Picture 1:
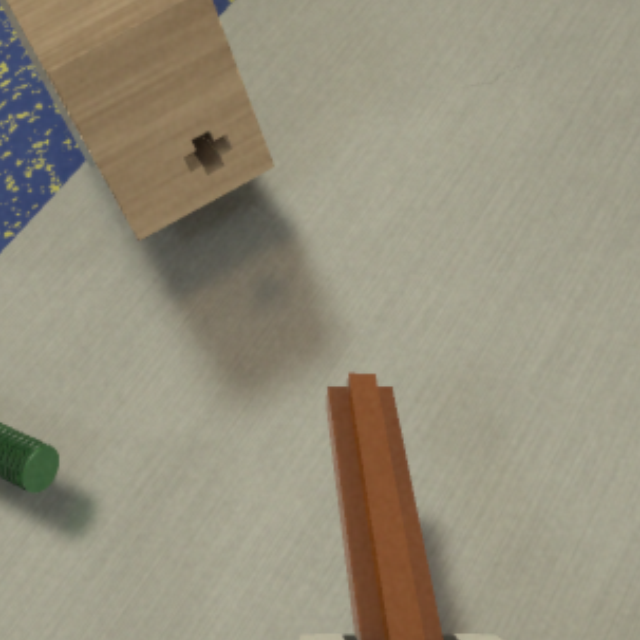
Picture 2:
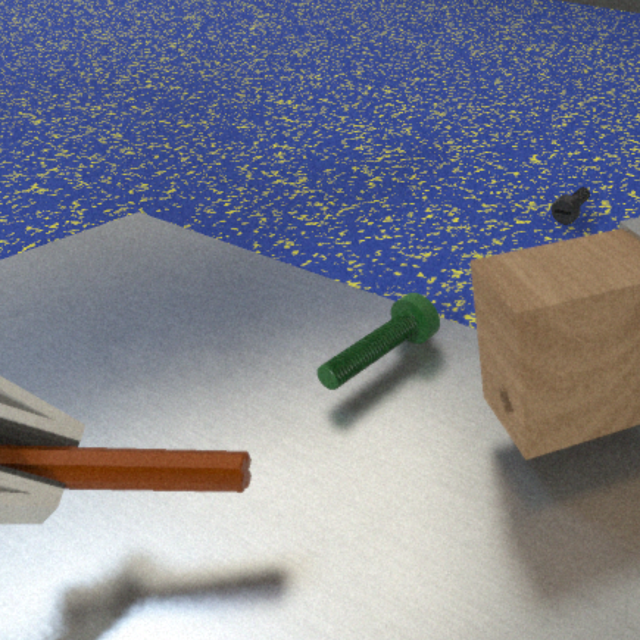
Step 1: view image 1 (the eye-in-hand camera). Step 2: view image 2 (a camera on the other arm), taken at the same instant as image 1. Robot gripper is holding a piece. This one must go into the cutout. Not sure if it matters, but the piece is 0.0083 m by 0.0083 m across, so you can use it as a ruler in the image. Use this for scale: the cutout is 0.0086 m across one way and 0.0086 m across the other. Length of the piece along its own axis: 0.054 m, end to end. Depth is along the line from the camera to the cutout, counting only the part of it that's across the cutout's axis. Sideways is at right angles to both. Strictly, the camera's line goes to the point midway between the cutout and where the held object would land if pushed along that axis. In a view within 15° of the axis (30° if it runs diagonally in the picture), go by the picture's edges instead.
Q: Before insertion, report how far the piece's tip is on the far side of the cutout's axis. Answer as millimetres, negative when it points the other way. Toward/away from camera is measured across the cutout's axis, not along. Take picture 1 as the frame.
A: 0.7
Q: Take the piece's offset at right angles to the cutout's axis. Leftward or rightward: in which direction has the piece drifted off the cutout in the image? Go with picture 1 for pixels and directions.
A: Leftward
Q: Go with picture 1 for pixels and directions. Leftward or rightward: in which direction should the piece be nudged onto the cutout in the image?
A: Rightward
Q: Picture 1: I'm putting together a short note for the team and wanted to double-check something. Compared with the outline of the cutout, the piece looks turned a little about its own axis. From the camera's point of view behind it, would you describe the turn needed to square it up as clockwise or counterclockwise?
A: Counterclockwise
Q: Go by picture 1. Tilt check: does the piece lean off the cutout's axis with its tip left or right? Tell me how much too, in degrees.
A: Right, 19°
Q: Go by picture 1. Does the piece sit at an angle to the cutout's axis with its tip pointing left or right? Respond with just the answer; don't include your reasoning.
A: Right
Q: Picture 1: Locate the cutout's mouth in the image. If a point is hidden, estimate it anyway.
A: [208, 153]
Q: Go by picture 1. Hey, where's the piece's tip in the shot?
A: [358, 393]
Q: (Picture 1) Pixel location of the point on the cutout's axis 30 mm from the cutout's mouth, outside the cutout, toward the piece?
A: [280, 250]
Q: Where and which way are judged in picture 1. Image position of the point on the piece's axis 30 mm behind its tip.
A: [392, 600]
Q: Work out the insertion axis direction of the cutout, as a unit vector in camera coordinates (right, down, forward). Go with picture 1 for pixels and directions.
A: [-0.34, -0.57, 0.75]
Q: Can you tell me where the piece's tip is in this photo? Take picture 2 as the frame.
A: [246, 471]
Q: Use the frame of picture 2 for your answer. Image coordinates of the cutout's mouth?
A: [506, 401]
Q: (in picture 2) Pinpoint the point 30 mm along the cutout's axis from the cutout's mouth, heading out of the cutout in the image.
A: [382, 436]
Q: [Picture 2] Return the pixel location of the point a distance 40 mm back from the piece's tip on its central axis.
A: [46, 467]
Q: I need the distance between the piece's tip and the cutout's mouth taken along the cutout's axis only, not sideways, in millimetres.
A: 59.2 mm
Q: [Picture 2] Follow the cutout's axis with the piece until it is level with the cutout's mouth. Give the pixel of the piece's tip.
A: [502, 399]
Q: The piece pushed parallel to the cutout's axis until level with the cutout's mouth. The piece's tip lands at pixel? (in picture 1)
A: [197, 165]
